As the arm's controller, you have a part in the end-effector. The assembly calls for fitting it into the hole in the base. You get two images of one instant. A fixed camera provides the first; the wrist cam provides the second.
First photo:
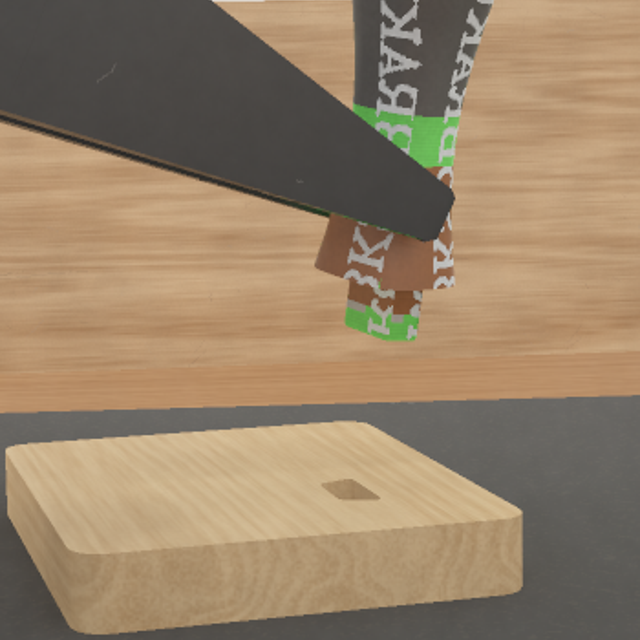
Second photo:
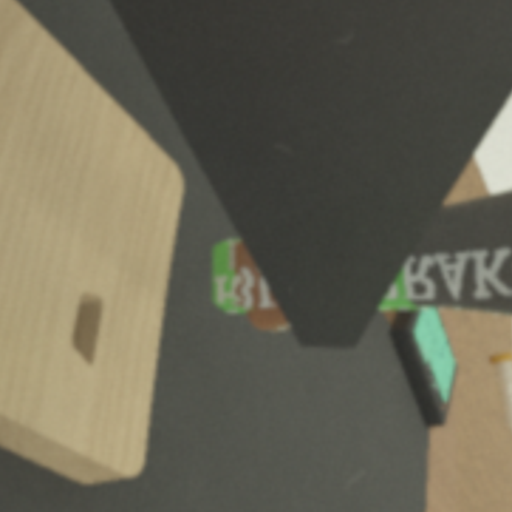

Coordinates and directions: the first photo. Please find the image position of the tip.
[376, 331]

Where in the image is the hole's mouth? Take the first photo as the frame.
[348, 490]

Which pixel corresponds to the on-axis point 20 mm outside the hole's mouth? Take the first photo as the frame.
[346, 360]

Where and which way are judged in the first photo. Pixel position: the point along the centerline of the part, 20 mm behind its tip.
[393, 206]

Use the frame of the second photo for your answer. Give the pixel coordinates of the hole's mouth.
[87, 324]

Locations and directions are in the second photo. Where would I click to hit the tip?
[220, 275]

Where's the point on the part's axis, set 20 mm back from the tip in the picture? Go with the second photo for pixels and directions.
[327, 266]

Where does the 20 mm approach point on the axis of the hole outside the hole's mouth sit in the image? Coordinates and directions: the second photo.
[176, 296]

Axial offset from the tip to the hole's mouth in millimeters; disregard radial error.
22.9 mm

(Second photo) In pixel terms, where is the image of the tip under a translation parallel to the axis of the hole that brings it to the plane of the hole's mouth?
[120, 306]

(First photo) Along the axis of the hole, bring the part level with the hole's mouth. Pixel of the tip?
[377, 475]

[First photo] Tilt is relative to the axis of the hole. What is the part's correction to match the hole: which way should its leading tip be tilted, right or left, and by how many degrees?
Right, 8 degrees

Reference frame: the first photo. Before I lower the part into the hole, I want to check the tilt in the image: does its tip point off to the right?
No

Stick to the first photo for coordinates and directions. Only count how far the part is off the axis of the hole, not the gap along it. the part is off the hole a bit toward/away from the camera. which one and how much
away, 9.9 mm

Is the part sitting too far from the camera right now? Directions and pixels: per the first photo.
Yes

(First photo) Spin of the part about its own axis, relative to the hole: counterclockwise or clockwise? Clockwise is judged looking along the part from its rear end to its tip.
Counterclockwise

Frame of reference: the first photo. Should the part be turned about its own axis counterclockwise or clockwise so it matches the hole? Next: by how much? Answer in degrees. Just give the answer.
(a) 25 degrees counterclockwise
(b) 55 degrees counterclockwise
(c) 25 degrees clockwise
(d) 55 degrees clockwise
c

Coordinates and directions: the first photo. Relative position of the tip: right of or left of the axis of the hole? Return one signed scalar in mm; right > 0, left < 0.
4.5

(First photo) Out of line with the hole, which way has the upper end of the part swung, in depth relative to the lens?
Toward the lens

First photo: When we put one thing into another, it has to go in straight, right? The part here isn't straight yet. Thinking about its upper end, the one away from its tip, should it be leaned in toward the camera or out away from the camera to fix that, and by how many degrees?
Out away from the camera, 5 degrees.

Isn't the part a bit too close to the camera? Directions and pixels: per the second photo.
No

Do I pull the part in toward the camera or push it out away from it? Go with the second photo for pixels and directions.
Pull it in toward the camera, 10.8 mm.
